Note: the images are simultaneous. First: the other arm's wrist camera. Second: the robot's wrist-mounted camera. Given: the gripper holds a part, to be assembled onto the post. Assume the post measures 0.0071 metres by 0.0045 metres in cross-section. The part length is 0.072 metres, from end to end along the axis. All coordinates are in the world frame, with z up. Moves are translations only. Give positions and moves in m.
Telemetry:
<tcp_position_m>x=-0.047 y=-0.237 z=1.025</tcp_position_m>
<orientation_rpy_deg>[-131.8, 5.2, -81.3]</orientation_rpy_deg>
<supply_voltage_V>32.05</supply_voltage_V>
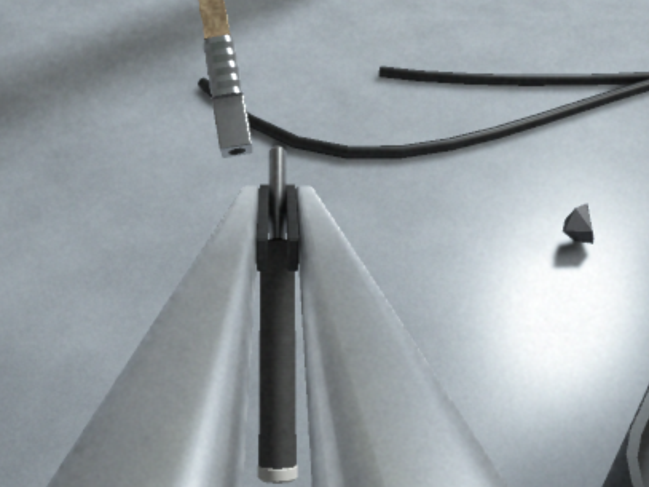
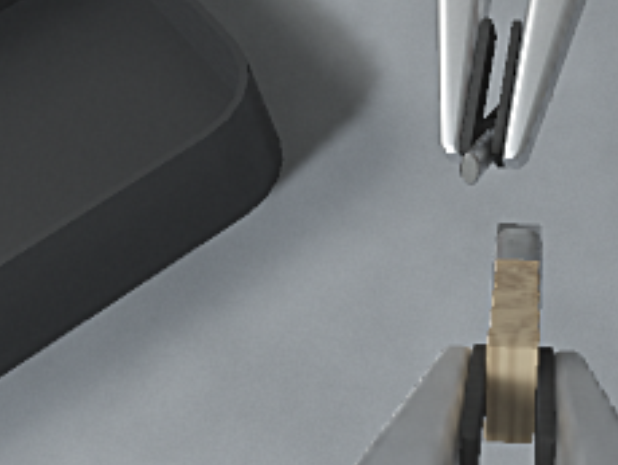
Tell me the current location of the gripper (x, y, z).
x=-0.047 y=-0.237 z=1.025
